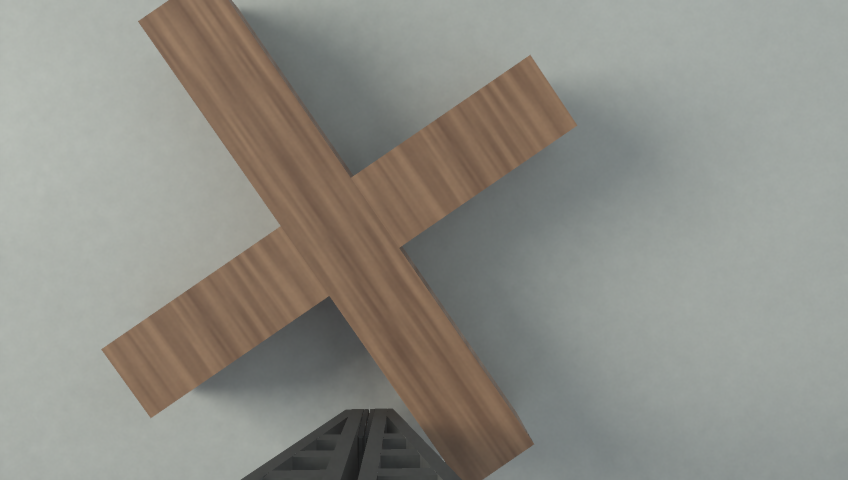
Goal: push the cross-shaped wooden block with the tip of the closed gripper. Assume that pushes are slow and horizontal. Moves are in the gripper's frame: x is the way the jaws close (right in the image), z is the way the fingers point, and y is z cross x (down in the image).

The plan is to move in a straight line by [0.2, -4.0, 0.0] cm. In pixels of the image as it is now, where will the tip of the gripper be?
[377, 275]

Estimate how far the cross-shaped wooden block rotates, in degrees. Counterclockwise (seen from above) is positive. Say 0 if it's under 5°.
16
